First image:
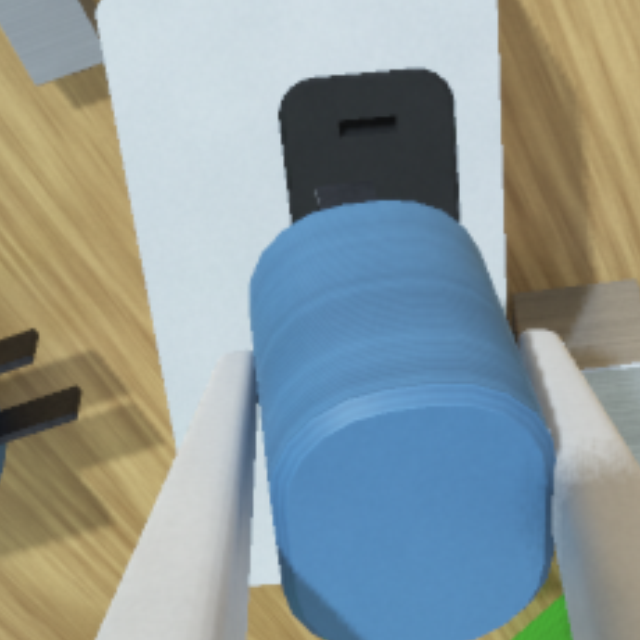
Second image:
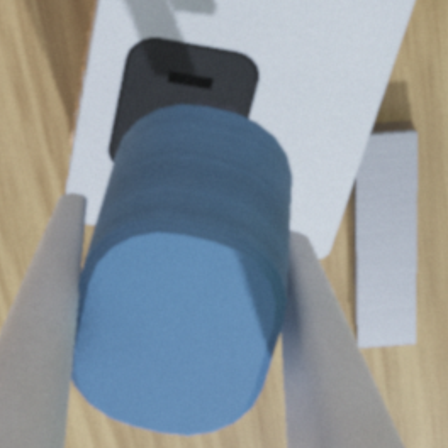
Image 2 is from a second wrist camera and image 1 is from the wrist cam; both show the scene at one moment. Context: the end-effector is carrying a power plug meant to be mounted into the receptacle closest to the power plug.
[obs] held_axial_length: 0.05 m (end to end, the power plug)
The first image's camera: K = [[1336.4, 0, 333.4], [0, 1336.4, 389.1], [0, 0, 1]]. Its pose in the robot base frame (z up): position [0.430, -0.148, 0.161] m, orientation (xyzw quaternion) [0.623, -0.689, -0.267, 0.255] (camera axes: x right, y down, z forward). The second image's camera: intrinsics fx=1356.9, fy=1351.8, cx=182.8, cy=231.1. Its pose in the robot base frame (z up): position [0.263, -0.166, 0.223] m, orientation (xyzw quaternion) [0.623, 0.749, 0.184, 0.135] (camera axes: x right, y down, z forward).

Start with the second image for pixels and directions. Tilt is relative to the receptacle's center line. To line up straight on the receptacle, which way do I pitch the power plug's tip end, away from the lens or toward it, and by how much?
Toward the lens, 8°
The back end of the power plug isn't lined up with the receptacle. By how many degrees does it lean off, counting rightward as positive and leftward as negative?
-5°
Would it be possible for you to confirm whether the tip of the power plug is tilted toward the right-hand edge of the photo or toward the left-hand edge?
It is tilted toward the right-hand edge.
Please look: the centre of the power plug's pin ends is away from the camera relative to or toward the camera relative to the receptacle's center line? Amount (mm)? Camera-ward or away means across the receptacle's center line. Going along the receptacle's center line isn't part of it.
Toward, 2.0 mm
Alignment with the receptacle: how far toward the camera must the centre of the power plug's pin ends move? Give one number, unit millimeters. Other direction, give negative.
-2.0
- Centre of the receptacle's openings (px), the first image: (372, 177)
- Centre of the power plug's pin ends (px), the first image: (347, 236)
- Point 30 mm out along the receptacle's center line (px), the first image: (378, 290)
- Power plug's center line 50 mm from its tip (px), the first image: (418, 537)
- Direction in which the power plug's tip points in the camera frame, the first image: [-0.11, -0.60, 0.79]
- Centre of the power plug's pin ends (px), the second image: (206, 143)
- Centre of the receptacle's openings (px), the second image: (182, 114)
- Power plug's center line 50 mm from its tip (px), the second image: (172, 337)
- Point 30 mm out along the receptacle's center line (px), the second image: (179, 234)
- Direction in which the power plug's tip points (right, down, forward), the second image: [0.09, -0.51, 0.86]
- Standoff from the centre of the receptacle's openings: 10.7 mm
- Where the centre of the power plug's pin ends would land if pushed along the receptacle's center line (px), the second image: (206, 103)
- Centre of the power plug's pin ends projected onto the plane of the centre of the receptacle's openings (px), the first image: (347, 199)
